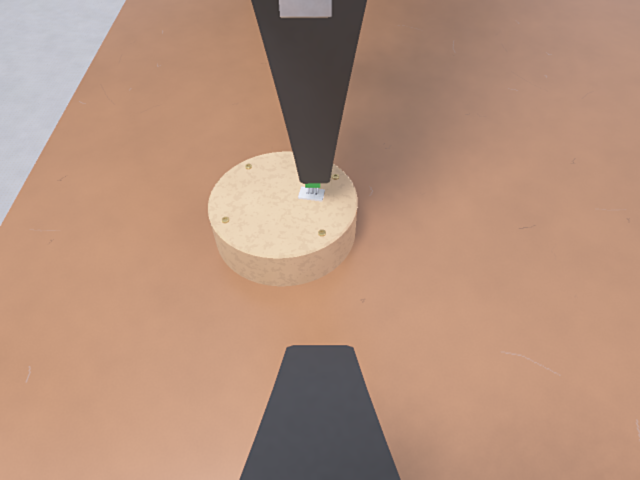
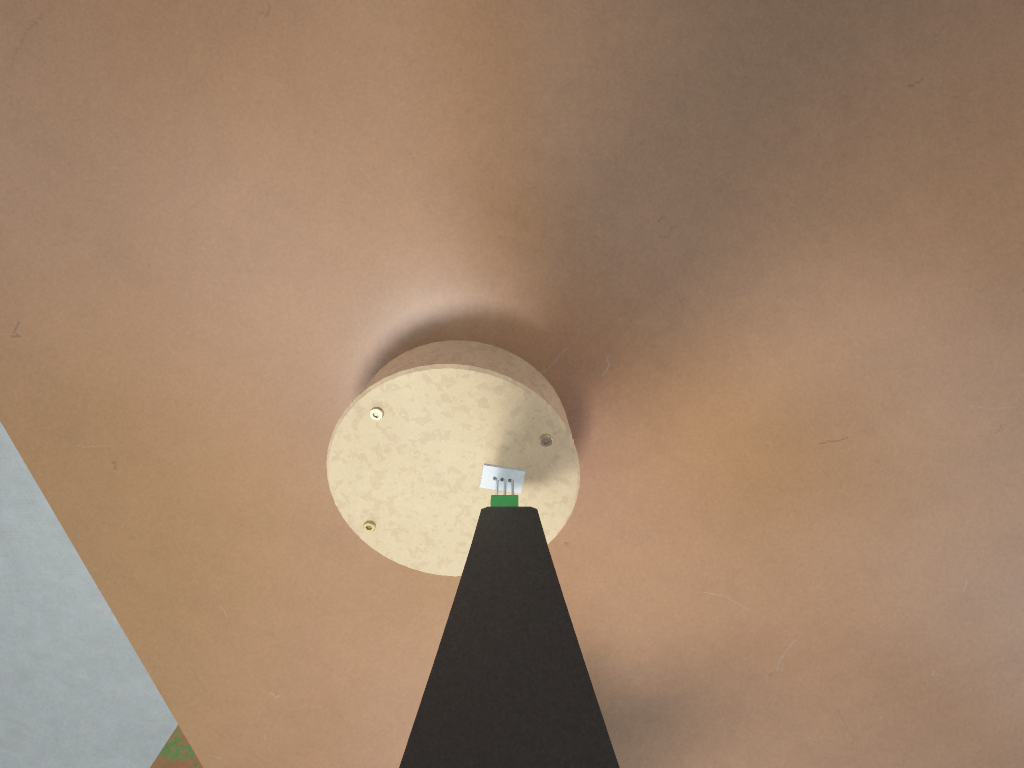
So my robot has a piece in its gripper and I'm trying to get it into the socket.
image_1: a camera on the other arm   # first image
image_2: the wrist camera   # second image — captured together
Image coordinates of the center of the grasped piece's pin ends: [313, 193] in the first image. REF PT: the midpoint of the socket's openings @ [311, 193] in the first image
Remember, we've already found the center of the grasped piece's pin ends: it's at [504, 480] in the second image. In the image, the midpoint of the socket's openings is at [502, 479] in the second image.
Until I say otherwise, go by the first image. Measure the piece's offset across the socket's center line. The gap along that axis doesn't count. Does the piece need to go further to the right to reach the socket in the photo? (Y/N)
N
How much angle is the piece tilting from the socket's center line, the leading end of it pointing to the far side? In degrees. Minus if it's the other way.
+12
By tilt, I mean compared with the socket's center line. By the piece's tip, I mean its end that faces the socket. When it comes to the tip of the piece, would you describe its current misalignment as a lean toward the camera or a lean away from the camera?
Away
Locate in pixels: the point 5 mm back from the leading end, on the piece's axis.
[312, 188]
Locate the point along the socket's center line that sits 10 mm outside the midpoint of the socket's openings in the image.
[311, 180]
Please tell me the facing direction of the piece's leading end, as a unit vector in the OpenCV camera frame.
[0.01, 0.48, 0.88]
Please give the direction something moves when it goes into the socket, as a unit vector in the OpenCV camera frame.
[0.01, 0.65, 0.76]
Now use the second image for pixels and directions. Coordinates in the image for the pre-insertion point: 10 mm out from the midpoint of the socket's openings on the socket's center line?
[501, 499]
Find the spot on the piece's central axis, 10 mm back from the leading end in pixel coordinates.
[504, 505]
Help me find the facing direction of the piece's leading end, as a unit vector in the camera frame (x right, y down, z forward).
[0.00, -0.55, 0.84]
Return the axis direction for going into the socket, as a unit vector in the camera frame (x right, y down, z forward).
[0.00, -0.37, 0.93]
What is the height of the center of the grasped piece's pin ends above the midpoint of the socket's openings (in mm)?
0.3 mm
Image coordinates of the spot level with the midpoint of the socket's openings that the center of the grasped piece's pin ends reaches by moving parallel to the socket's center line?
[504, 480]
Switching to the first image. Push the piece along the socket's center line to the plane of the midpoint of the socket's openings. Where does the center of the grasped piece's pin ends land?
[313, 193]
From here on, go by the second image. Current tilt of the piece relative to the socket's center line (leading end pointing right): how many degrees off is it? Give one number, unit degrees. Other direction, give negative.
0
